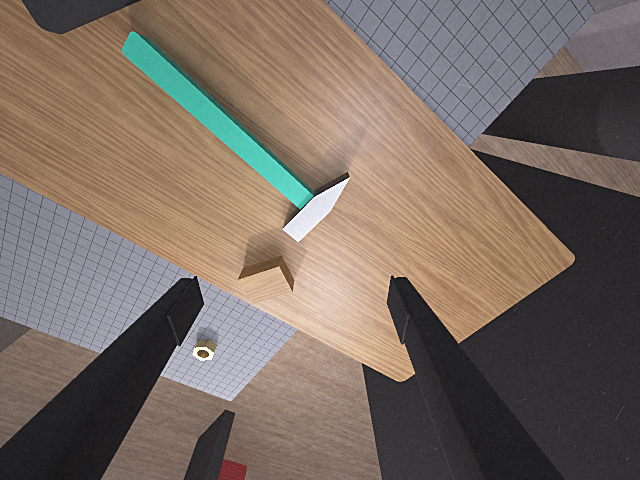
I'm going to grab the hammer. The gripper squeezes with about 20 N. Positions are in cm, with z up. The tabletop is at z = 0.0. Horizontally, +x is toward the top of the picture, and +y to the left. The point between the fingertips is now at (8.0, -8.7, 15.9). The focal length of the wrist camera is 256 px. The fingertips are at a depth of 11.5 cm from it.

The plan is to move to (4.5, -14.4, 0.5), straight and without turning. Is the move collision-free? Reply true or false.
false

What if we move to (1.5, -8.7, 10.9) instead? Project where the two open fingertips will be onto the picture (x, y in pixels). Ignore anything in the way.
(247, 317) and (361, 316)

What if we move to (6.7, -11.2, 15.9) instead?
(259, 312) and (437, 311)

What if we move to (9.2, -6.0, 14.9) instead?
(145, 256) and (328, 255)

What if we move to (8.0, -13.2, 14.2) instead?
(303, 268) and (468, 267)

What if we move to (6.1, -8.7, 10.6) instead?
(239, 262) and (365, 262)

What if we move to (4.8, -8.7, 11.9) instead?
(236, 290) and (366, 290)

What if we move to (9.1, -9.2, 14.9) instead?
(214, 259) and (396, 258)
